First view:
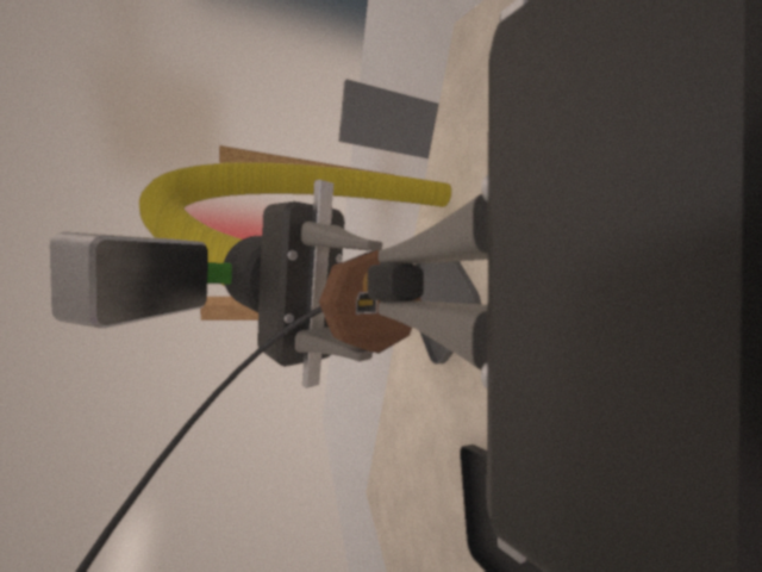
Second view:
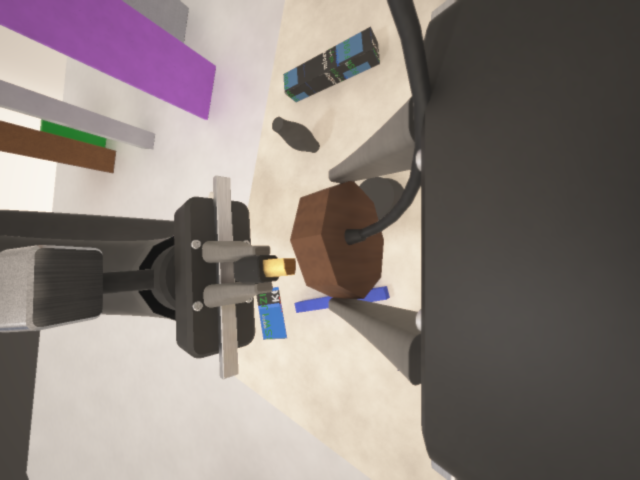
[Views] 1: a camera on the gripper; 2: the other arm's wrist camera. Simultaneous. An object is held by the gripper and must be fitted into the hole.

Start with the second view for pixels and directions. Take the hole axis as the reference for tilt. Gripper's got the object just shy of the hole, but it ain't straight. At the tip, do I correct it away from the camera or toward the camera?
Toward
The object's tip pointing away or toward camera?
away
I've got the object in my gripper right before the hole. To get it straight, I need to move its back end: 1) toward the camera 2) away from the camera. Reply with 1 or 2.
2
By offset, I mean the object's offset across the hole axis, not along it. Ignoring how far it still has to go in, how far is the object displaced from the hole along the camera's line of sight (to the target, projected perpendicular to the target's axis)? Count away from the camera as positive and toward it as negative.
-3.4 mm
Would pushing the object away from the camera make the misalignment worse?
No
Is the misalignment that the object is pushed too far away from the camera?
No
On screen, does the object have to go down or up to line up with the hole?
Up
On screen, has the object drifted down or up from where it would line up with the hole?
Down
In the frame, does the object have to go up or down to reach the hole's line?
It has to go up in the frame.
